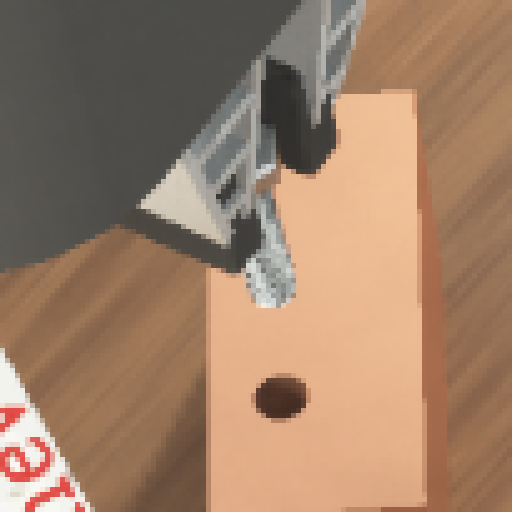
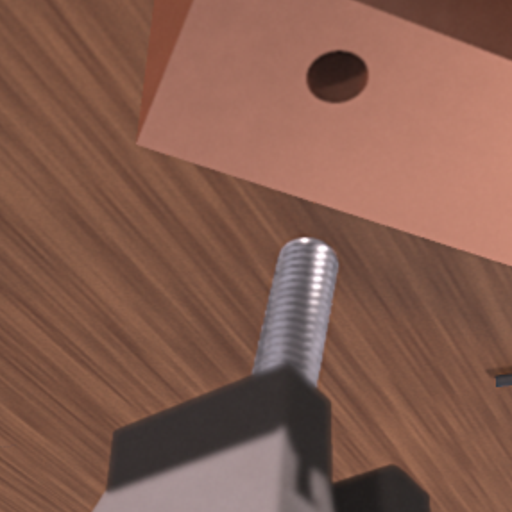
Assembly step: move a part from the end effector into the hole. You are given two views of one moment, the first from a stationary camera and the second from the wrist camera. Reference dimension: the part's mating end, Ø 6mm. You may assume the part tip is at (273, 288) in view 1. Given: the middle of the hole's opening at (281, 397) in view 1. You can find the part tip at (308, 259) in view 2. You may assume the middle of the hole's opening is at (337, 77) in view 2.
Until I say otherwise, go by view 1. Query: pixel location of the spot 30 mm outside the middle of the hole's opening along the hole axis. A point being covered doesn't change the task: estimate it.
(251, 254)
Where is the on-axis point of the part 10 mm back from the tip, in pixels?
(262, 249)
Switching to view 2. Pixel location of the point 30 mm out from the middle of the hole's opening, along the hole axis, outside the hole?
(341, 282)
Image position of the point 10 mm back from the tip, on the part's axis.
(293, 332)
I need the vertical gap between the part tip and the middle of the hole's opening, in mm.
26.1
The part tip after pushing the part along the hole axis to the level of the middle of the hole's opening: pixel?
(309, 85)
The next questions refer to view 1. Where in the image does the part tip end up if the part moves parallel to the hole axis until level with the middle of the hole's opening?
(298, 411)
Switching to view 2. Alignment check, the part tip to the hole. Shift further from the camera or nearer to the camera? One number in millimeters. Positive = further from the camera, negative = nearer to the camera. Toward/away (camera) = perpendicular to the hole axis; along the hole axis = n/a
-0.8
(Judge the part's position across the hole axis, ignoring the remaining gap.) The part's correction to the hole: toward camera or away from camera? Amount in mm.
Toward camera, 0.8 mm.
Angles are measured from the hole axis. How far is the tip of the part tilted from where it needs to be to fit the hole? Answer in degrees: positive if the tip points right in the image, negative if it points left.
+8°
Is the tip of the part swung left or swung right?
It's swung right.
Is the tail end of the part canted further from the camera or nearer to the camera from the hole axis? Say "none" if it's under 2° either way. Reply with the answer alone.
Nearer
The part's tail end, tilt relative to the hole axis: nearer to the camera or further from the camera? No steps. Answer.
Nearer
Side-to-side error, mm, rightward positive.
-3.1 mm
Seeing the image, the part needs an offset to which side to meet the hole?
The right
